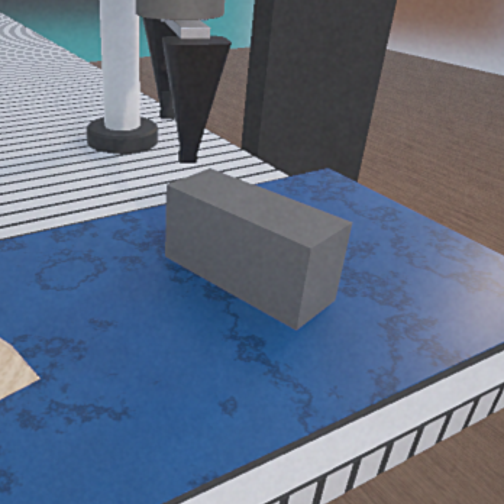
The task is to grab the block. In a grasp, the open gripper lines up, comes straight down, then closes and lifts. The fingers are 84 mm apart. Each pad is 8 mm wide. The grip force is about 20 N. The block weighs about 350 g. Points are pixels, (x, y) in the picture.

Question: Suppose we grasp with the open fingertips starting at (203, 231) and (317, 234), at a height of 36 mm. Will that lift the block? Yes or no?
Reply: No
